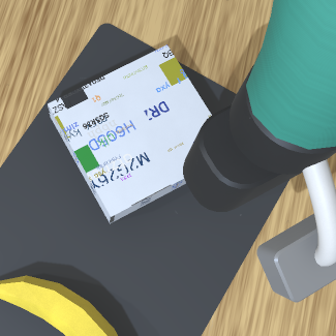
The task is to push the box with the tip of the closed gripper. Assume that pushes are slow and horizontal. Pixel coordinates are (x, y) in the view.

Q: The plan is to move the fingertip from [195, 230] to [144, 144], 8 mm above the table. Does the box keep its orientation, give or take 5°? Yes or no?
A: Yes
